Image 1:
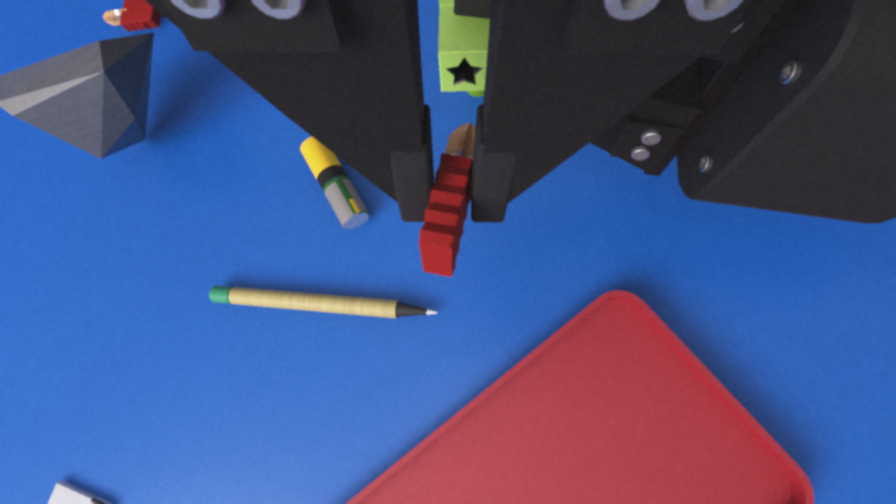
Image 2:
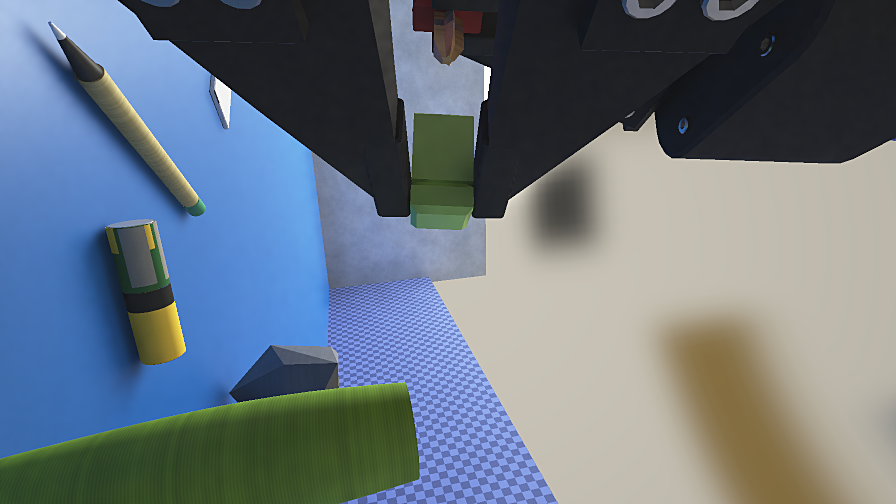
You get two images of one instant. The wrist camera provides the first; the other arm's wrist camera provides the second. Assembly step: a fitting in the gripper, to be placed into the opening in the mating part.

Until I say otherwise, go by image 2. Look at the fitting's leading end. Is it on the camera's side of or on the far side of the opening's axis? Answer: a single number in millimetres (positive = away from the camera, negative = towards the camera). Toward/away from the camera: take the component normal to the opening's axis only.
-1.1

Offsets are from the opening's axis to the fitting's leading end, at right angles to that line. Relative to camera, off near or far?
Near

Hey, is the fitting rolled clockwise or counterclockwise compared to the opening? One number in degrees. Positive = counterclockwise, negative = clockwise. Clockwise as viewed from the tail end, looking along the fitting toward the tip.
-2

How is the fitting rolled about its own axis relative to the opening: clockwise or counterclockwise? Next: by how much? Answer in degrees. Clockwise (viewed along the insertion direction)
Clockwise, 2 degrees

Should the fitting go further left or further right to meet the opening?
left

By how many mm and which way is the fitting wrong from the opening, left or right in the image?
0.8 mm right

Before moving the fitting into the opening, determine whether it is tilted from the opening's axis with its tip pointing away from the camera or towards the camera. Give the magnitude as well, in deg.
Towards, 12 degrees

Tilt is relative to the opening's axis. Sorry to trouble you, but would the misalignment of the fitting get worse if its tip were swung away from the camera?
No
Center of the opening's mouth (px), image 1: (464, 73)
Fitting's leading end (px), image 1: (469, 126)
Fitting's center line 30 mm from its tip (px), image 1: (443, 233)
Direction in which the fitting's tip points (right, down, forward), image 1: [0.21, -0.90, 0.38]
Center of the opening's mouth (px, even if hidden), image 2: (442, 128)
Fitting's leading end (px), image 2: (447, 60)
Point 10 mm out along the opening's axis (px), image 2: (443, 92)
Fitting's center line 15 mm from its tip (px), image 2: (447, 21)
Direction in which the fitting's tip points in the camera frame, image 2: [0.00, 0.89, -0.45]
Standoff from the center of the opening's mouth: 18.5 mm
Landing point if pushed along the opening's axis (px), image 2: (445, 126)
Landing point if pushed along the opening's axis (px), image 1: (469, 70)
